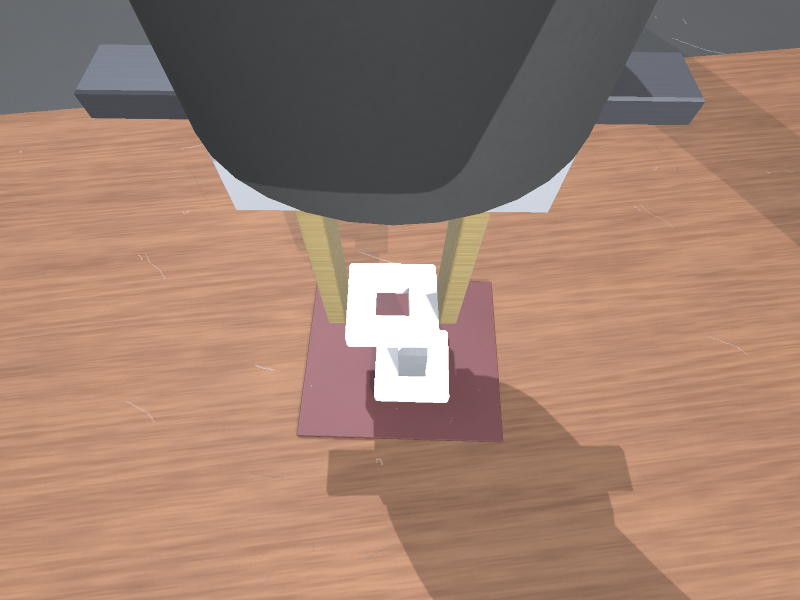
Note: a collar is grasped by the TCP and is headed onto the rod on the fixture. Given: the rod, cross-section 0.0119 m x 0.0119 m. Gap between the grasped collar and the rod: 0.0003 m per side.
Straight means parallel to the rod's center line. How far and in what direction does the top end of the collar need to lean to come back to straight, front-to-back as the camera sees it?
3° toward the camera
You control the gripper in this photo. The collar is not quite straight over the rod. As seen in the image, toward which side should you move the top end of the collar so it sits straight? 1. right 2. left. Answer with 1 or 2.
2
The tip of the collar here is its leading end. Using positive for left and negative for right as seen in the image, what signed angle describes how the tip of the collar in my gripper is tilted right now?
3°
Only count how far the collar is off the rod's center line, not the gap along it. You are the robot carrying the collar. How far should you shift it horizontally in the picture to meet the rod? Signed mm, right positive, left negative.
+8.0 mm
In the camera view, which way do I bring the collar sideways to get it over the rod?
To the right
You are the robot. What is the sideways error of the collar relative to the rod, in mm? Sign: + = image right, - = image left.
-8.0 mm
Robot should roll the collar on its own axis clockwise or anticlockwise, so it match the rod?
clockwise
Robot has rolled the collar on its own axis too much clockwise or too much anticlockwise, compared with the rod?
anticlockwise
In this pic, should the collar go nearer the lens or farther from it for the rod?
Nearer
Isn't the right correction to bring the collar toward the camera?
Yes
